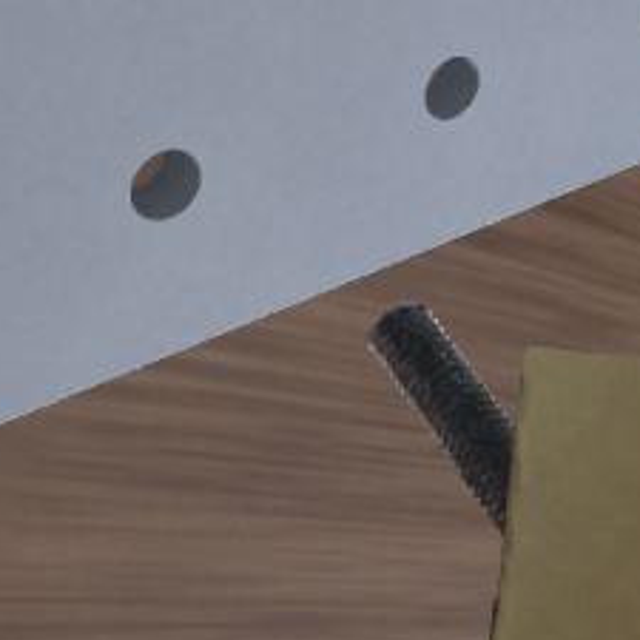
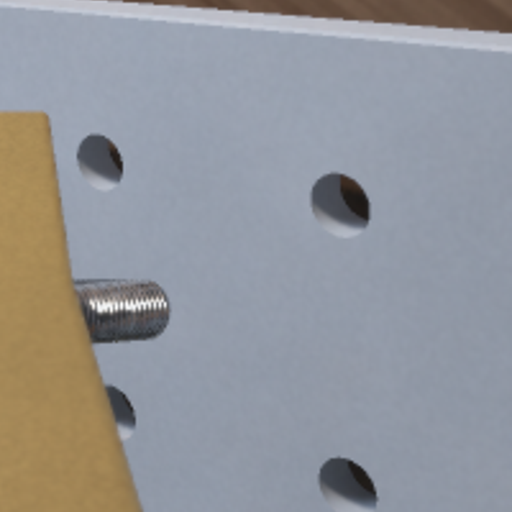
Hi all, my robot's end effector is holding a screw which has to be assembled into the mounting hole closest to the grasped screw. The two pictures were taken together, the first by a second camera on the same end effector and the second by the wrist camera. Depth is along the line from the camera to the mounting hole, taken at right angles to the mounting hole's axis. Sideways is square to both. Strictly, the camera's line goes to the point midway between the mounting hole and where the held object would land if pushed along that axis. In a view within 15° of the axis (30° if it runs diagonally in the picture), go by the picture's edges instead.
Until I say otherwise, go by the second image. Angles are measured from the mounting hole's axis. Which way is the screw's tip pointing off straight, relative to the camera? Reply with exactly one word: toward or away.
away
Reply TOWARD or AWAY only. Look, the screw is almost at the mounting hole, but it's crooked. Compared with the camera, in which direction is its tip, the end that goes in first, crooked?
AWAY
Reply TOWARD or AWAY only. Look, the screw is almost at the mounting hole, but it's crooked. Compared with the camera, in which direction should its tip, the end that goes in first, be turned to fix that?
TOWARD
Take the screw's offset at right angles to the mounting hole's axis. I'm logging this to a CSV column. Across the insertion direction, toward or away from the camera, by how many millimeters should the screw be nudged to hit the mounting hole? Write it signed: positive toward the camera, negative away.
2.8
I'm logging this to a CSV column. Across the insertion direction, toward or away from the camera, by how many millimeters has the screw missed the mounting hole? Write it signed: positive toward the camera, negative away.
-2.8
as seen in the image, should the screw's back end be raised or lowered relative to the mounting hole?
it should be lowered.
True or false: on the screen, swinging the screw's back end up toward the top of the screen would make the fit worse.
True
